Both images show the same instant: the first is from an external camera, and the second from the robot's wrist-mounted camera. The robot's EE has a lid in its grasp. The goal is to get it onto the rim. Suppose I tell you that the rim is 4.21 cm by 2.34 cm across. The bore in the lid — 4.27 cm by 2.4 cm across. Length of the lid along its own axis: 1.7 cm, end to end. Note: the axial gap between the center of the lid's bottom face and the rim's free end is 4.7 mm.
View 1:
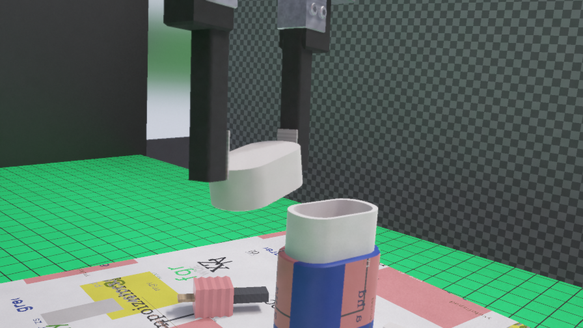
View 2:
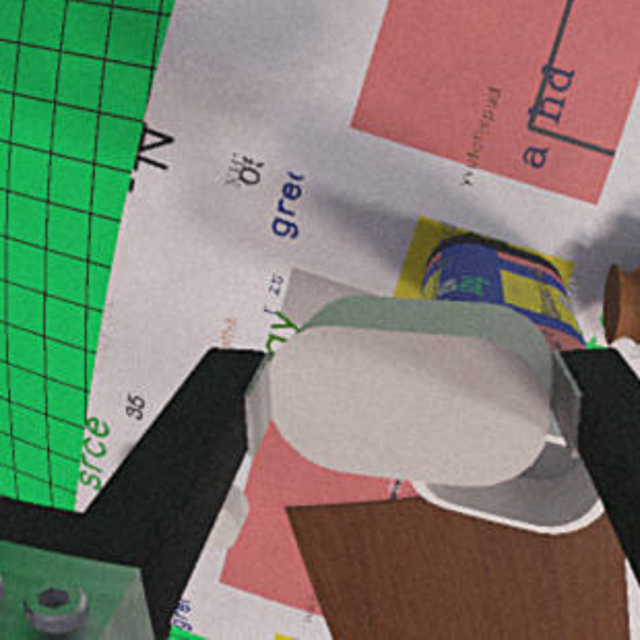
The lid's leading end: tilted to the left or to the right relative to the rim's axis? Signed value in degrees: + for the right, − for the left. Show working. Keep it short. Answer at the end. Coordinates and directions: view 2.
Leading end at [424, 368]
10 mm back along its center line: [412, 391]
If it were straight, that would be at [421, 395]
The difference has a component of 8.9 px to the left
At about 6.11 px/mm, that's 8.9 / 6.11 = 1.5 mm
Its tail end leans asin(1.5 / 10) = 9° that way, so its leading end points to the right
Answer: 9
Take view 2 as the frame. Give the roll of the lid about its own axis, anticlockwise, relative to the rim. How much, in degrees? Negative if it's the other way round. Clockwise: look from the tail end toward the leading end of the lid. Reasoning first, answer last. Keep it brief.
Across its leading end, its midline runs from [303, 356] to [553, 376]
Matched to the rim, that would run from [308, 319] to [543, 414]
So it's rolled about 19° anticlockwise
Answer: 19
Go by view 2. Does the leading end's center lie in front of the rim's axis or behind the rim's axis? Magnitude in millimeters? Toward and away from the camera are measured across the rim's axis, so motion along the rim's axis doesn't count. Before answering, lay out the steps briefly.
View 2: leading end at [424, 368], rim at [514, 477]
View 1: leading end at [258, 192], rim at [333, 208]
Let g be the gap along the axis, d the offset away from view 2's camera, and s the offset to the right in view 2
s ≈ -16.4 mm
In view 2 it looks -21.0 mm out along the axis: 0.58 g + 0.81 d + 0.08 s = -21.0
In view 1 it looks 3.9 mm out along the axis: 0.97 g - 0.12 d + 0.23 s = 3.9
Solving: g = 4.5 mm, d = -27.5 mm
Answer: In front, 27.5 mm
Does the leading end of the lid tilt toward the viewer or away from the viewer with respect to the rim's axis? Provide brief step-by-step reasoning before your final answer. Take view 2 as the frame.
Leading end at [424, 368]
10 mm back along its center line: [412, 391]
If it were straight, that would be at [421, 395]
The difference has a component of 3.2 px toward the viewer
At about 5.22 px/mm, that's 3.2 / 5.22 = 0.6 mm
Its tail end leans asin(0.6 / 10) = 3° that way, so its leading end points away from the viewer
Answer: Away
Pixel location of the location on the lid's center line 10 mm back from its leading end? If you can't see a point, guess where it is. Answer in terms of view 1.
[256, 169]
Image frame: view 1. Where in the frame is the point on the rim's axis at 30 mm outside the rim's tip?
[339, 138]
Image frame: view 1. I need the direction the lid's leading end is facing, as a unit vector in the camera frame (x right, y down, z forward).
[0.07, 0.96, 0.28]
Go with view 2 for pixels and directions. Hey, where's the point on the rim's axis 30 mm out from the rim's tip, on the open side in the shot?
[523, 578]
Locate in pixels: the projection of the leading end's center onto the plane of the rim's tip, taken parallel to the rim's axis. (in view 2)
[425, 357]
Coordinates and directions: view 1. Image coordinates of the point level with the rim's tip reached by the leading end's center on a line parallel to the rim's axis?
[257, 203]
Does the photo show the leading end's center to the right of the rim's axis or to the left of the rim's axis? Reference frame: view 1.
Left
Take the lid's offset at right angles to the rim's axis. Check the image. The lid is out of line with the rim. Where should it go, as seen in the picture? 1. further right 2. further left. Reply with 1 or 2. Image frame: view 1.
1
